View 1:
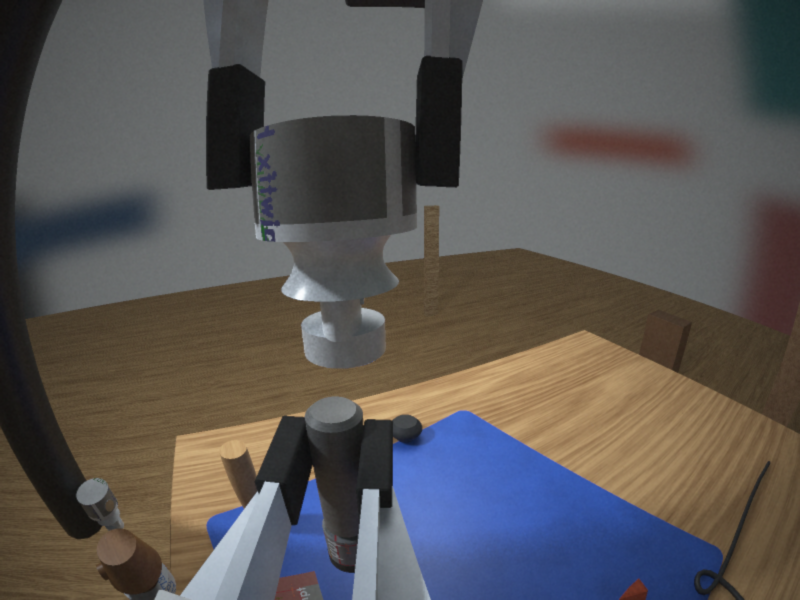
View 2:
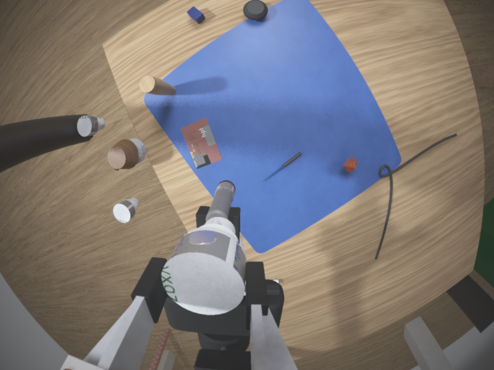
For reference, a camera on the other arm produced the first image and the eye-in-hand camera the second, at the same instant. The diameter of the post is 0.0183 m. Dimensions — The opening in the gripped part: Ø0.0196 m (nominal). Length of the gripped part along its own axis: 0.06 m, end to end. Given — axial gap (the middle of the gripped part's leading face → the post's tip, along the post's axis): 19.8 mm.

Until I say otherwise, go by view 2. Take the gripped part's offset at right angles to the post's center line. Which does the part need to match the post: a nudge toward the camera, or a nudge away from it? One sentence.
It needs a nudge away from the camera.
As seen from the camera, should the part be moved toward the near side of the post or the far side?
far
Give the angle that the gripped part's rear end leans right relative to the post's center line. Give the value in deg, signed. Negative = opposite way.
-1.8
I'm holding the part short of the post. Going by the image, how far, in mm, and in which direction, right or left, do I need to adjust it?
4.1 mm, left
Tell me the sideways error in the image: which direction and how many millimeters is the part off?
Right, 4.1 mm
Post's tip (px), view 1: (333, 409)
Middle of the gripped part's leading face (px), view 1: (345, 349)
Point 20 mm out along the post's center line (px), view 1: (327, 351)
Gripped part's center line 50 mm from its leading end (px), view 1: (333, 169)
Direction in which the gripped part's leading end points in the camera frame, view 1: [0.03, 0.96, 0.29]
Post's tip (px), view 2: (216, 221)
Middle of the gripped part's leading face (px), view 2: (219, 231)
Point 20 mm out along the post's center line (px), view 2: (212, 233)
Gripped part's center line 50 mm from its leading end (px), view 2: (205, 275)
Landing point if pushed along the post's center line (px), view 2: (222, 219)
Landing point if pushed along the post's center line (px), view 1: (349, 406)
